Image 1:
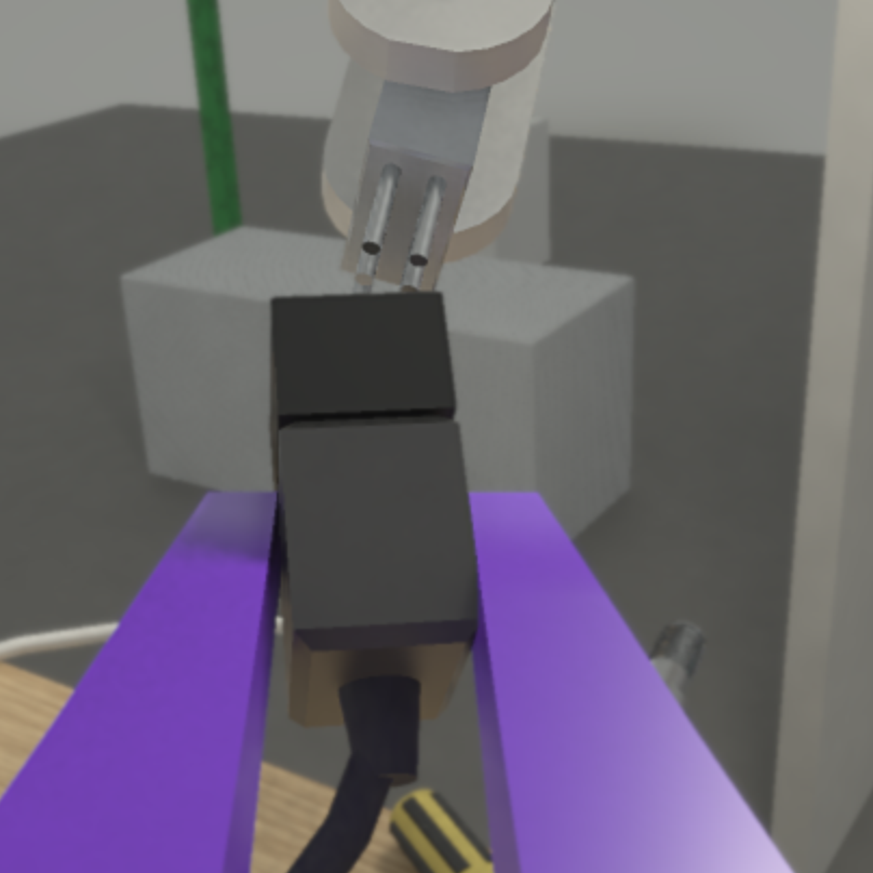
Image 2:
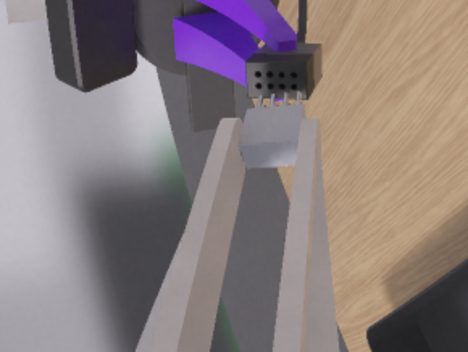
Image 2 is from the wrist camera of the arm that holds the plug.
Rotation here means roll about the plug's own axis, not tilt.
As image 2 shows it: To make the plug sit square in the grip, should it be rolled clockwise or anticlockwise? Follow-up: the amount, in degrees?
Clockwise, 6 degrees

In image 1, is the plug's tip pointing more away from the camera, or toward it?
Toward
